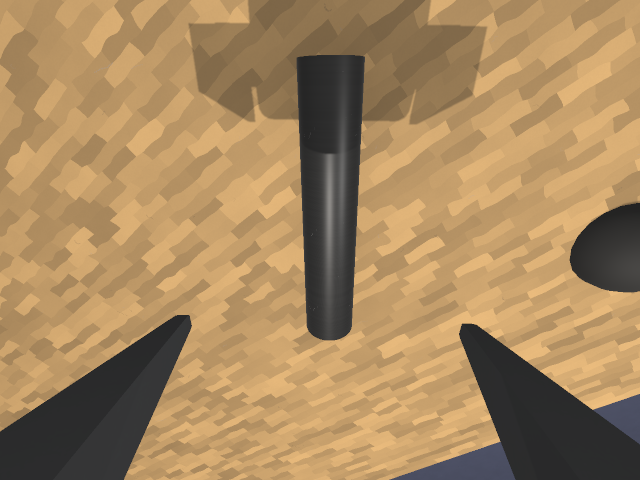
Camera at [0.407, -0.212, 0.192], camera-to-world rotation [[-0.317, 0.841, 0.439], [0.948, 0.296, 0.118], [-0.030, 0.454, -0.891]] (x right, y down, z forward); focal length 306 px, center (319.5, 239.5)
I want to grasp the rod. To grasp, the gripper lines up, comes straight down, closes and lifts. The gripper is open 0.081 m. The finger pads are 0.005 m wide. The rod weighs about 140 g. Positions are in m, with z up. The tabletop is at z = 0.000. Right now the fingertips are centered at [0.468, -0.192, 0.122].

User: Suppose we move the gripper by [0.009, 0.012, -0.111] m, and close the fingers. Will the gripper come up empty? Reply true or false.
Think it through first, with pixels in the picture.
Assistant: Open fingertips: [277, 216] and [403, 219]
Their height above the table: 0.011 m
Way in: clear.
The fingers overlap it by 0.023 m from their tips.
Width at the pads: 0.033 m
Once gripped, the pads press on it head-on.
Weight: about 140 g
Center of mass: [329, 218], 0.003 m horizontally from the middle of where it's gripped
The pads can hold that.
Answer: false
